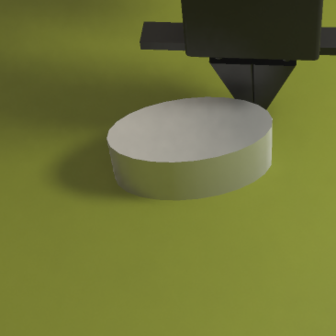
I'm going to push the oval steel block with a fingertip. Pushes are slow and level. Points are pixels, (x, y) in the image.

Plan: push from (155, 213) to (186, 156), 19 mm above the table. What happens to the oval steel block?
It slides along with almost no turn.
